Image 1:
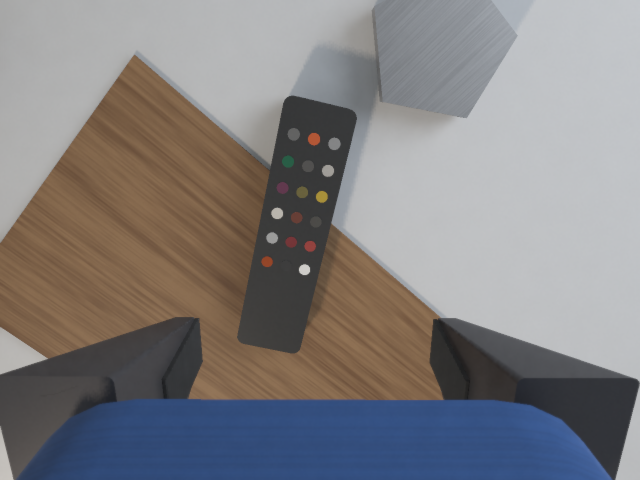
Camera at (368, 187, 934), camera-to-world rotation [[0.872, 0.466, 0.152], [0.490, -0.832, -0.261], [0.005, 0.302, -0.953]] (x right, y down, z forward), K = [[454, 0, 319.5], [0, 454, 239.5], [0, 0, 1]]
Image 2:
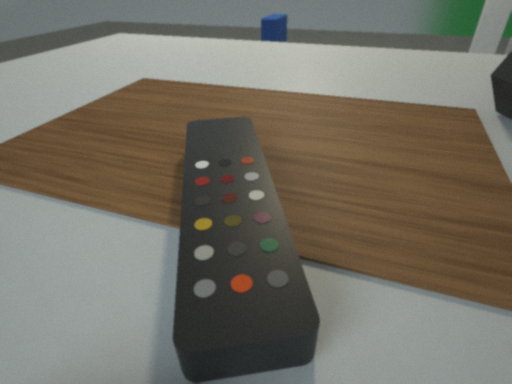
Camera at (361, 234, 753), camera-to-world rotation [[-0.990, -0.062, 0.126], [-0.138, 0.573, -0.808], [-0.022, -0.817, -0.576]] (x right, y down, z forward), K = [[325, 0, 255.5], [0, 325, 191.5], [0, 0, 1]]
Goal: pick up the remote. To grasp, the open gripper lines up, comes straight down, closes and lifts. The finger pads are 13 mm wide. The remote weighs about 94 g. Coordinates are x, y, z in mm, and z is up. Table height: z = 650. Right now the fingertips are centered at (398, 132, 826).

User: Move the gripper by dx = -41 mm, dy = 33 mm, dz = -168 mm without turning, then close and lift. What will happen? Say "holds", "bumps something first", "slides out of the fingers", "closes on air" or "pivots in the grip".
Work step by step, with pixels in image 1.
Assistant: Open fingertips: (231, 121) and (336, 122)
Their height above the table: 8 mm
Way in: a finger hits the remote at (338, 134).
Answer: bumps something first

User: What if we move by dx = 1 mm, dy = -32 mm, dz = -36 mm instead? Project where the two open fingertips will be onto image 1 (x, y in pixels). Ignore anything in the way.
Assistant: (191, 359) and (361, 360)

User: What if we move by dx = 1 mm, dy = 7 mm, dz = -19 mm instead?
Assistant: (230, 290) and (433, 291)

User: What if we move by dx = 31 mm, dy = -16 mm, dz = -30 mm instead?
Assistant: (283, 368) and (459, 369)

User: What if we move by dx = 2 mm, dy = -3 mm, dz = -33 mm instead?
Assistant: (225, 299) and (407, 300)

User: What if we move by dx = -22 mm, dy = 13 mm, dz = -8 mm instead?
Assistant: (156, 253) and (383, 255)

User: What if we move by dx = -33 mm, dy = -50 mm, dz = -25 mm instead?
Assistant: (70, 373) and (252, 374)

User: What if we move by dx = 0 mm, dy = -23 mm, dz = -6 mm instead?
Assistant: (173, 390) and (383, 390)
